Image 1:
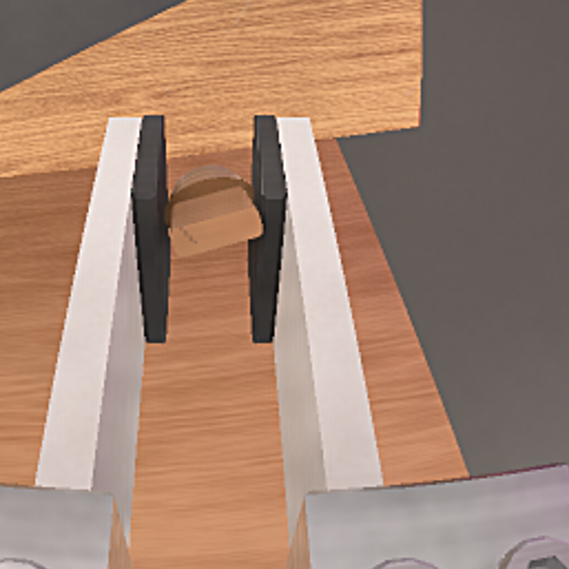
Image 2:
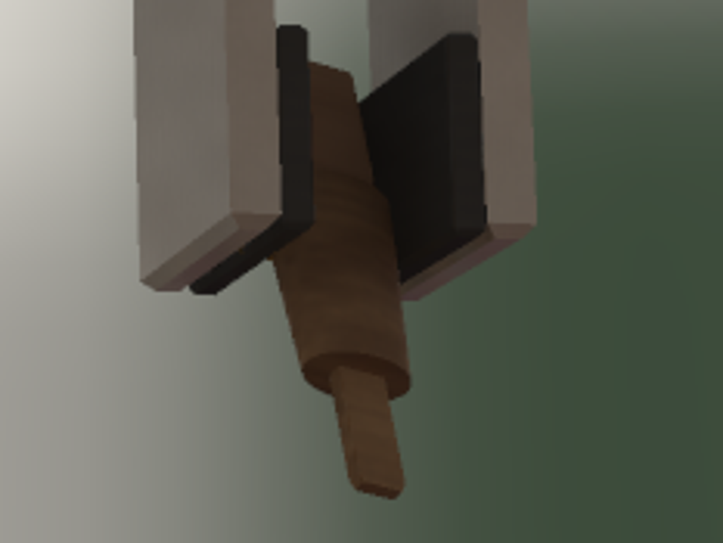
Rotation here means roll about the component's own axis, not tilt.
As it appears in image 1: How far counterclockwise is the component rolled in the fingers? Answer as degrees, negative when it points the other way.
15
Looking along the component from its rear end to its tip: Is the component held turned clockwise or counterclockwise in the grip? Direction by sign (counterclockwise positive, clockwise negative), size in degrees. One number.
15
